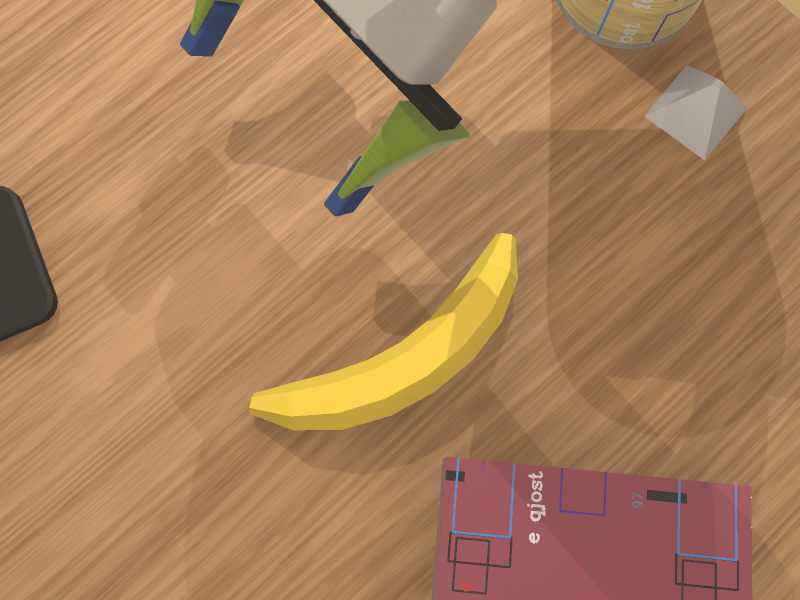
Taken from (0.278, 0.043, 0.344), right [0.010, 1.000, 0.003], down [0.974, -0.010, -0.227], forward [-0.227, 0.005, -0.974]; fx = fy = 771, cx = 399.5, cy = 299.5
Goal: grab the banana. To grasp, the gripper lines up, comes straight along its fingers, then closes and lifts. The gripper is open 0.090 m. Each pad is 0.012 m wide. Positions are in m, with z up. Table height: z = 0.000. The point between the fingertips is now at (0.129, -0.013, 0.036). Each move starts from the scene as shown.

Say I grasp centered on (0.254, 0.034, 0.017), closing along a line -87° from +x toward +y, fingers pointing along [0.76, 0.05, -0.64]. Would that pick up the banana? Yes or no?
No

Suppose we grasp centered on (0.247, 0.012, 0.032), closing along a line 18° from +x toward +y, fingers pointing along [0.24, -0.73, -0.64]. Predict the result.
The fingers miss it, and close on air.
